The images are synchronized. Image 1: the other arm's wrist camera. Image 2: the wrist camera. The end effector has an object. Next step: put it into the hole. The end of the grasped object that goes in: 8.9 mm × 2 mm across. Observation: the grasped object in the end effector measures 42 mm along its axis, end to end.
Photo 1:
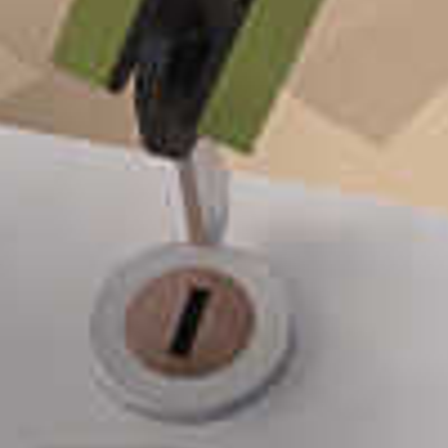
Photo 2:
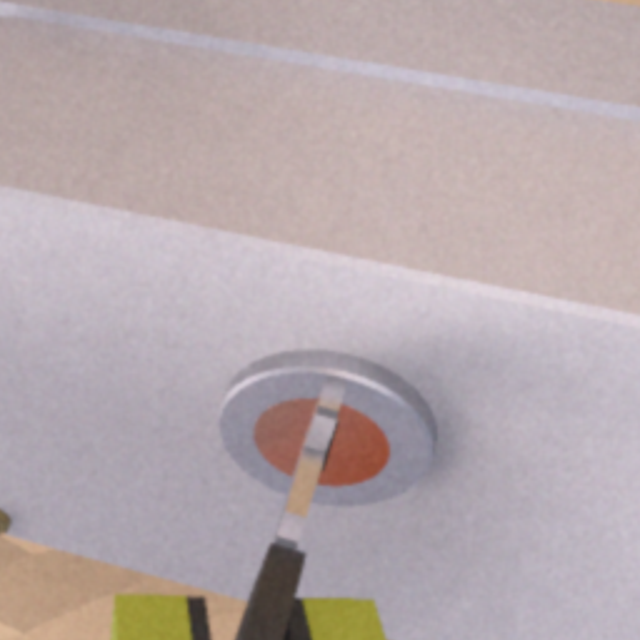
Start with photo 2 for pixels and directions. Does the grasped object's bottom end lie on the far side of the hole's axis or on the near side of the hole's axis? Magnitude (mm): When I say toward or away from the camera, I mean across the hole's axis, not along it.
12 mm to the near side

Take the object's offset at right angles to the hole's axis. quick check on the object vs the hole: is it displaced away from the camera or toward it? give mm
toward the camera, 12 mm

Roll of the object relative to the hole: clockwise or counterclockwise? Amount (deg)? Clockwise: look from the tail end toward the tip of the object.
4 degrees clockwise
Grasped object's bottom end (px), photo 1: (215, 231)
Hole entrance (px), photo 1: (189, 322)
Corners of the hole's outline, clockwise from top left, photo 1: (191, 286), (212, 290), (187, 359), (166, 354)
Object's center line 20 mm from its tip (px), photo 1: (199, 127)
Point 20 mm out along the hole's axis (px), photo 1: (171, 222)
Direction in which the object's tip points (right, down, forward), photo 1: [0.02, 0.56, 0.83]
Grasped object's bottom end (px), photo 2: (333, 386)
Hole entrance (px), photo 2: (320, 444)
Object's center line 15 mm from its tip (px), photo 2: (296, 506)
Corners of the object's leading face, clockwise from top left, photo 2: (326, 374), (346, 380), (339, 397), (320, 391)
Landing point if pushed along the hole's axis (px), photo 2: (337, 374)
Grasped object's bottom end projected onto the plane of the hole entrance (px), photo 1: (216, 239)

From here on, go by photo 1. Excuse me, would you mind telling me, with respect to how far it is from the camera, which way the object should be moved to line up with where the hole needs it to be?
Nearer the camera

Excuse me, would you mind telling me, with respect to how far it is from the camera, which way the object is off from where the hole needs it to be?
Too far from the camera
